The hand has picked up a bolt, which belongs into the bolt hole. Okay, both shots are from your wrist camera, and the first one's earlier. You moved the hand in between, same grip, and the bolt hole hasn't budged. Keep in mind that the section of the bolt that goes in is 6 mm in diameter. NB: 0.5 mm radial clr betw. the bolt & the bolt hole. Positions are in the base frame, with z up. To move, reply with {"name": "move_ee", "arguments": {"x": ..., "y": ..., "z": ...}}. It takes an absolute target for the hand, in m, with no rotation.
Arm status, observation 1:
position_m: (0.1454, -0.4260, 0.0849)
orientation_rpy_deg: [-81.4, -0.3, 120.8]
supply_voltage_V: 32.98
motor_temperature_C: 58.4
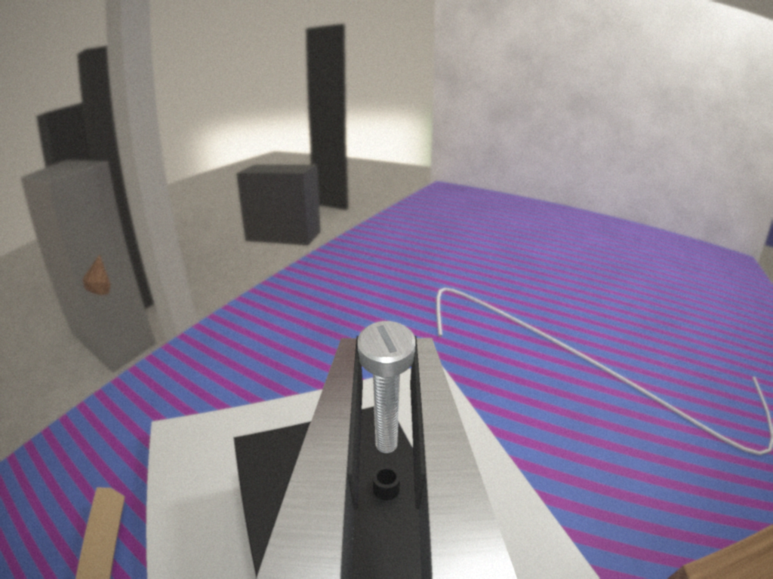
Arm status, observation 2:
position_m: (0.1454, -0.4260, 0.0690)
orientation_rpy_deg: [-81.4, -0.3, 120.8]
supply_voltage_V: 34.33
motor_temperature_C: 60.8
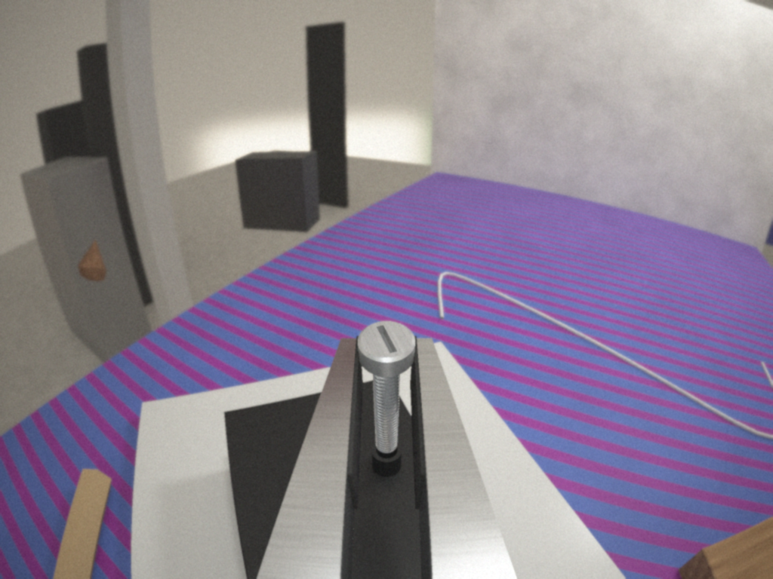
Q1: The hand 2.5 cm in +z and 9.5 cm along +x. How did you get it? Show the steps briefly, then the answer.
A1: Now at (0.1454, -0.4260, 0.0690)
Move by (0.0950, 0.0000, 0.0250)
x: 0.1454 + 0.0950 = 0.2404
y: -0.4260 + 0.0000 = -0.4260
z: 0.0690 + 0.0250 = 0.0940
Answer: {"name": "move_ee", "arguments": {"x": 0.2404, "y": -0.4260, "z": 0.0940}}
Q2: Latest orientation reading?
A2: [-81.4, -0.3, 120.8]
